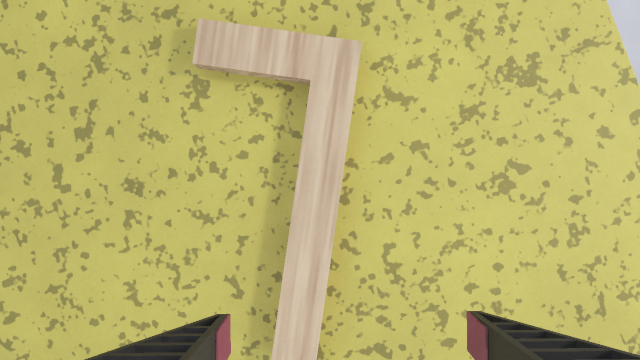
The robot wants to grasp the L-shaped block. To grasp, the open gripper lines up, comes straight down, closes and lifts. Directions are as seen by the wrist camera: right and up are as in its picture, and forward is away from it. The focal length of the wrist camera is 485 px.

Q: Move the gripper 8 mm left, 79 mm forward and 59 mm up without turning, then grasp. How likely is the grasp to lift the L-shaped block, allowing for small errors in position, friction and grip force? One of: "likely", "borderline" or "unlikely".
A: likely
